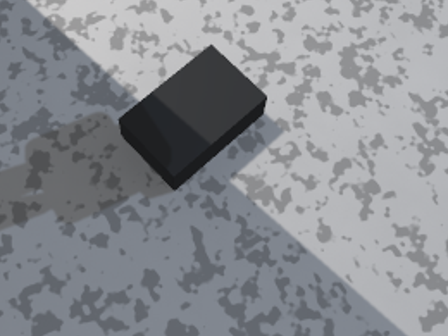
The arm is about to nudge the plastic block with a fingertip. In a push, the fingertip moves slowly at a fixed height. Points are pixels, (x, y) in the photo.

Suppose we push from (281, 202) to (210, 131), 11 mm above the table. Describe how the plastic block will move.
It slides along with almost no turn.
